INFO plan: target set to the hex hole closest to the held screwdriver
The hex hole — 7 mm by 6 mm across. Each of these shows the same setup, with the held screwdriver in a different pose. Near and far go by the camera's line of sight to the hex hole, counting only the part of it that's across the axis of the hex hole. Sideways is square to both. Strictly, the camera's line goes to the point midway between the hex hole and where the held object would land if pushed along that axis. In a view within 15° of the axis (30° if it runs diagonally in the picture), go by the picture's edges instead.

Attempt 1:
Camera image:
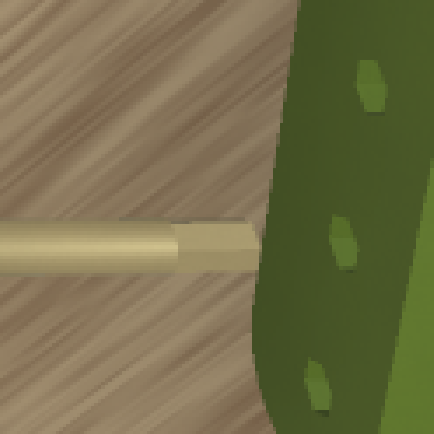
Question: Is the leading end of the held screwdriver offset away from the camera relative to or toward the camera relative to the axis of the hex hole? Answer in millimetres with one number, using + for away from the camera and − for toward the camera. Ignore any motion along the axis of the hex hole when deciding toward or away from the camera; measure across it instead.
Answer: 0

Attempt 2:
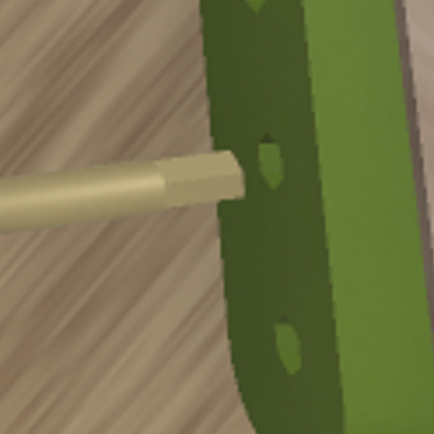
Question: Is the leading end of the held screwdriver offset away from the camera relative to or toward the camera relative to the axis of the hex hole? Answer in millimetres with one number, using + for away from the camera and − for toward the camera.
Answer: -3
